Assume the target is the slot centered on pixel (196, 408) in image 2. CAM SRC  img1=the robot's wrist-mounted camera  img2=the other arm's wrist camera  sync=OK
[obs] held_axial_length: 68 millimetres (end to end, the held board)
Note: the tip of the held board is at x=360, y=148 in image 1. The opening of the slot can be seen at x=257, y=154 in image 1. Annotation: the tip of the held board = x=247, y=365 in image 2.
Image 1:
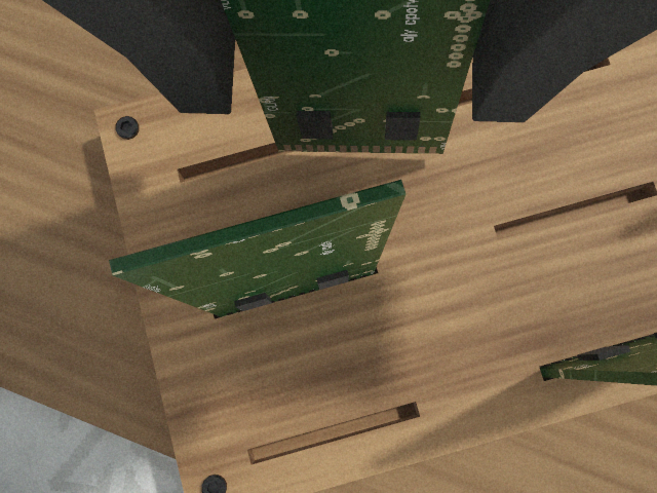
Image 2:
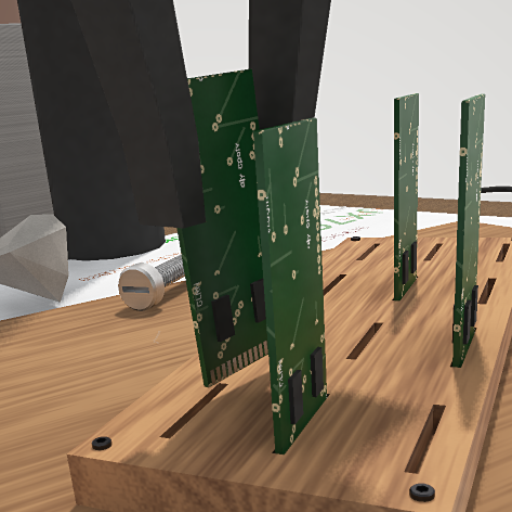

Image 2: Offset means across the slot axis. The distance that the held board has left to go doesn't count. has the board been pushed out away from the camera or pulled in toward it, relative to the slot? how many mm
pushed out away from the camera, 13.8 mm
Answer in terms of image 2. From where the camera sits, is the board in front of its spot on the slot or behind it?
behind
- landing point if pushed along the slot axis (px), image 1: x=359, y=155
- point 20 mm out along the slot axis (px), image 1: x=244, y=119
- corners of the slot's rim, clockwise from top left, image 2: x=159, y=437, x=219, y=383, x=228, y=383, x=169, y=438
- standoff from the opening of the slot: 0.0044 m
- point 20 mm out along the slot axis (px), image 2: x=187, y=328
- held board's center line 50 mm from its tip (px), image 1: x=354, y=5
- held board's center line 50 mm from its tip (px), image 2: x=217, y=161
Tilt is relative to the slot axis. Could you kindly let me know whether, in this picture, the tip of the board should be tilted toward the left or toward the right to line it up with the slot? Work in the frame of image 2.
The tip should be tilted toward the left.
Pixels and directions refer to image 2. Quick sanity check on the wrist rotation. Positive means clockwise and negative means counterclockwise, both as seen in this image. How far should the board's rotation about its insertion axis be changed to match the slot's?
-18°
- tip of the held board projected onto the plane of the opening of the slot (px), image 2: x=248, y=381
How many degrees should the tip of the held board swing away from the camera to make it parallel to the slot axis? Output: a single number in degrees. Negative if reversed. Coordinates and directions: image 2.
0
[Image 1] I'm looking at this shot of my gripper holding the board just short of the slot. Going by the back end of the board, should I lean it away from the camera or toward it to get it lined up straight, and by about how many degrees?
Toward the camera, 3°
